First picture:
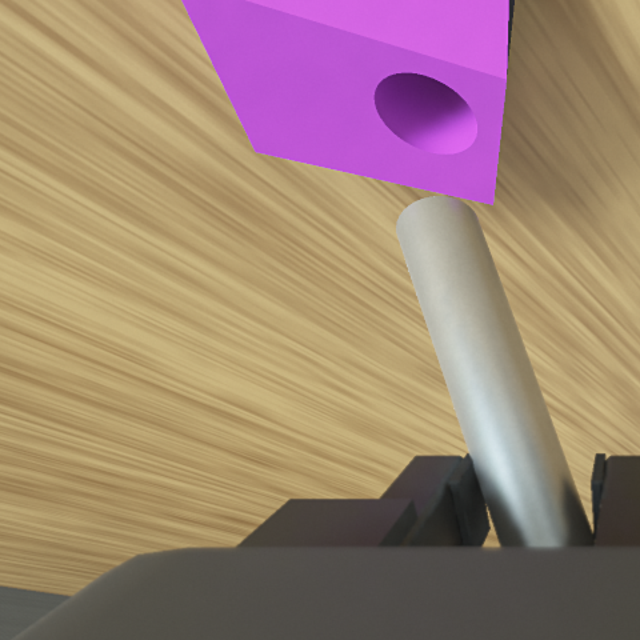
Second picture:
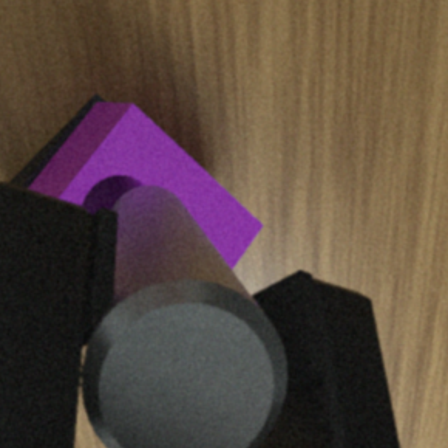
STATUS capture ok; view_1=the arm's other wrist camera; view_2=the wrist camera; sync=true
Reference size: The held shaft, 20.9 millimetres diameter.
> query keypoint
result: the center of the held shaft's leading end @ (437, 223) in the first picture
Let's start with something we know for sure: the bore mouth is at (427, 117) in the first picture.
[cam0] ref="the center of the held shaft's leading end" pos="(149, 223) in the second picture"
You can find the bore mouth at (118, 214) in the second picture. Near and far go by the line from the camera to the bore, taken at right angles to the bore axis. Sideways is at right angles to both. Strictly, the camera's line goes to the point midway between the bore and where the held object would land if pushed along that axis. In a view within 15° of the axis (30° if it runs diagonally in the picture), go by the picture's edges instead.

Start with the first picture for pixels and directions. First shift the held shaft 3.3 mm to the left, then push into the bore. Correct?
No. Swing the held shaft's tail end 17 deg to the left and 13 deg away from the viewer, pivoting on its tip. Then make that move, and slide it straight in.
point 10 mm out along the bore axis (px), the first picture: (426, 152)
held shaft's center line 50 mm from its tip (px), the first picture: (496, 393)
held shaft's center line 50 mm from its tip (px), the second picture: (159, 267)
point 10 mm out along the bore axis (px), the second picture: (130, 220)
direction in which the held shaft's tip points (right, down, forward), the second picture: [-0.07, -0.10, 0.99]
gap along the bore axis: 28.1 mm
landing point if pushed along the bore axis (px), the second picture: (113, 205)
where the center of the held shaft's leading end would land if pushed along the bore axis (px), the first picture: (441, 123)

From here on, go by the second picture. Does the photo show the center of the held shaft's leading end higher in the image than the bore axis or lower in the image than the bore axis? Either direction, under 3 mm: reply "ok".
ok

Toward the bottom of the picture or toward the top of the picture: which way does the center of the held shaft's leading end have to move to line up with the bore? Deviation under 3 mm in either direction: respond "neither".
neither
